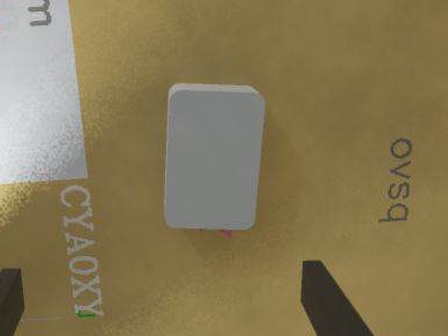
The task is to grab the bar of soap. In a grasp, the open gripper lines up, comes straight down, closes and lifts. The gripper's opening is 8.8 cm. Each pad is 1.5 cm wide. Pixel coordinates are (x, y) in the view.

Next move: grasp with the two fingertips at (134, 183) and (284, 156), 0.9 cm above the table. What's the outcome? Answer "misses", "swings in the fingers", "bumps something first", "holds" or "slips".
holds
